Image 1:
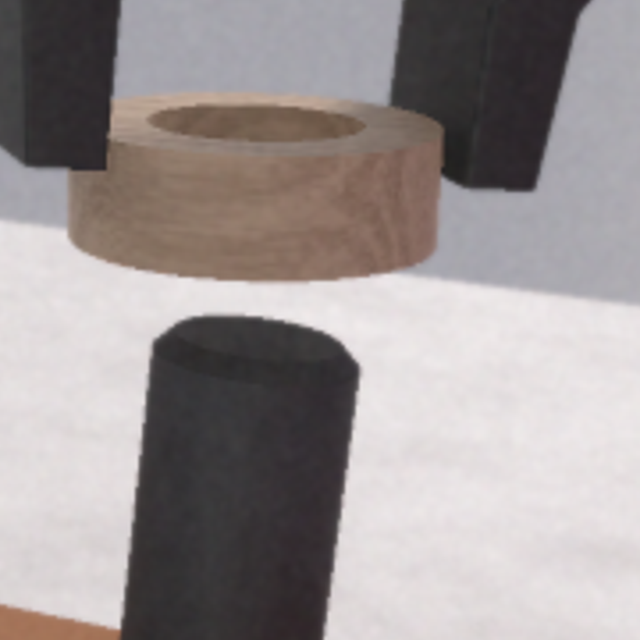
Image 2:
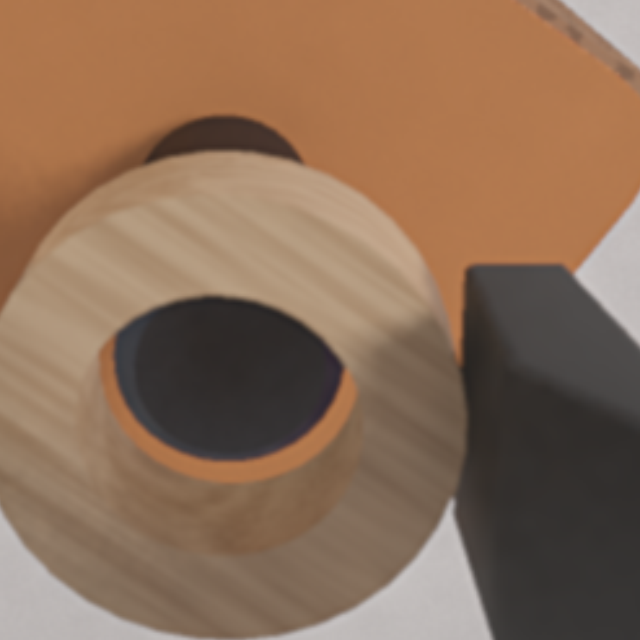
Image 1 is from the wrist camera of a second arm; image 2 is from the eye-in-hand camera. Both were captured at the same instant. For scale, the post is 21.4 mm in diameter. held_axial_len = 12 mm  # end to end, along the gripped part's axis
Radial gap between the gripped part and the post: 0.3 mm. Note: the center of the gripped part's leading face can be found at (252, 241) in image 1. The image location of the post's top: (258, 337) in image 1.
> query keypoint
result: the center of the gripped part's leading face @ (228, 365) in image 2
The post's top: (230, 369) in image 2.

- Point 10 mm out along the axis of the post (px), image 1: (270, 240)
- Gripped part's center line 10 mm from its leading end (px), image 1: (255, 142)
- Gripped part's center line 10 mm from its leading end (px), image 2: (220, 417)
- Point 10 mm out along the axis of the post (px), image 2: (231, 421)
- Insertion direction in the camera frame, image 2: [-0.03, -0.32, 0.95]
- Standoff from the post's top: 8.7 mm
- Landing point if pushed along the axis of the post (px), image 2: (227, 323)
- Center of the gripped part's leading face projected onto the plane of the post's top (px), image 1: (242, 325)

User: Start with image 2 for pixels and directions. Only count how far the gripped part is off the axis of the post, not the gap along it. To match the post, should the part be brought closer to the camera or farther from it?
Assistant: Farther

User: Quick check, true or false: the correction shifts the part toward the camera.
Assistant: False

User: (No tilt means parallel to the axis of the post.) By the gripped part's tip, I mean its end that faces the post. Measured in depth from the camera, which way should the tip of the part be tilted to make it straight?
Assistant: Toward the camera

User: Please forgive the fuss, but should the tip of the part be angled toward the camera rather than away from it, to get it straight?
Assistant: Yes

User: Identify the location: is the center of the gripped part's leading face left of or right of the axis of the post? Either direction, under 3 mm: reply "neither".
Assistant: neither

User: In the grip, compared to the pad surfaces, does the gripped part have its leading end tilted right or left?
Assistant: Right

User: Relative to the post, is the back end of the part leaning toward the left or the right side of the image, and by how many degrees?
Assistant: Toward the left side, 5 degrees

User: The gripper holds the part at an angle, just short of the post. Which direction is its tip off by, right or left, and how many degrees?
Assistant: Right, 5 degrees

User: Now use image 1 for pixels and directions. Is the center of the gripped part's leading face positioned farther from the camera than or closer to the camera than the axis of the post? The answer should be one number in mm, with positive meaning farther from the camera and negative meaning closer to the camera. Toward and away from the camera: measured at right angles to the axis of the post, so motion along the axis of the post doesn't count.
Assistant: +4.2

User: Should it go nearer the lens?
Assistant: Yes
